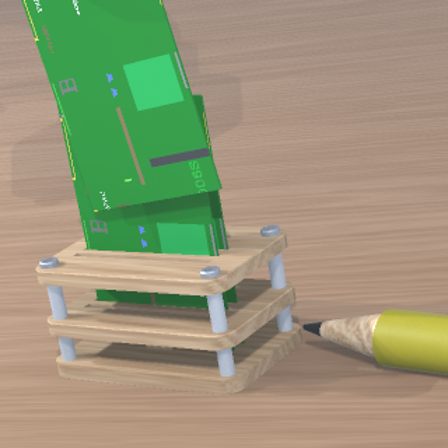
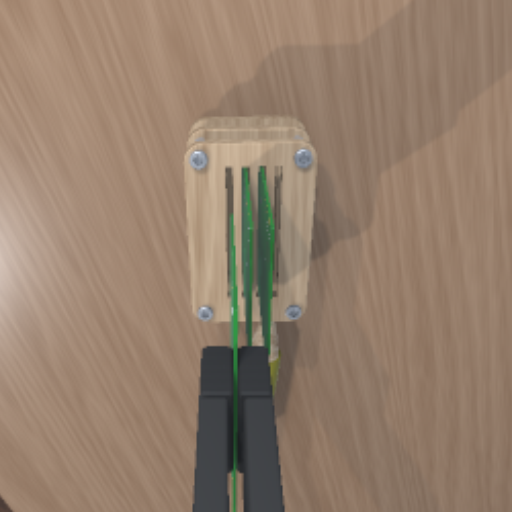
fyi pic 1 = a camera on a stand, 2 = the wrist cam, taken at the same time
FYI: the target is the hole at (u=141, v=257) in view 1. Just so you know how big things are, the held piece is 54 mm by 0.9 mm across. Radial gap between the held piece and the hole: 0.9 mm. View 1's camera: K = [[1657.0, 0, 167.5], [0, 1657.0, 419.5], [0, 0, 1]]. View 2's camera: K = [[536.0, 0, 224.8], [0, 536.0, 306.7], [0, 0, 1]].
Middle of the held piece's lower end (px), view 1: (156, 201)
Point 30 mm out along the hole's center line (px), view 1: (124, 171)
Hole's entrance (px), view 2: (230, 236)
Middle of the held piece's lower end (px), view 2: (231, 286)
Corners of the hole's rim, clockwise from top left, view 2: (225, 166), (232, 166), (234, 297), (227, 297)
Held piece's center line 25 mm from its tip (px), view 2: (232, 313)
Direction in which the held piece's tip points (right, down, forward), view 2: [0.00, -0.39, 0.92]
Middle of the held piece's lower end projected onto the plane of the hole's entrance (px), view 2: (231, 260)
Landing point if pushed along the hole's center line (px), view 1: (167, 258)
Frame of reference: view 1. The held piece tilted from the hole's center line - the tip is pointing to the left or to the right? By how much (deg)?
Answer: 8 degrees right
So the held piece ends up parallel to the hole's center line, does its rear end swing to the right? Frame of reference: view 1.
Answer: Yes
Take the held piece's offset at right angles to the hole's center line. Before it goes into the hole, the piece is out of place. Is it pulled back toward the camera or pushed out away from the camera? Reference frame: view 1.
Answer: Pulled back
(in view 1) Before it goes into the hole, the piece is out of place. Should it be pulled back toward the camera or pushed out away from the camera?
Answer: Pushed out
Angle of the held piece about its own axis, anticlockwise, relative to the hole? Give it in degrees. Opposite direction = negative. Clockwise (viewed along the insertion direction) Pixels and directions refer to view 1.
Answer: -1
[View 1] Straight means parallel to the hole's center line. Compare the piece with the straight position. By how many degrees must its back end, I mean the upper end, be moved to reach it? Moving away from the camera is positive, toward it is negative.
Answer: -6°
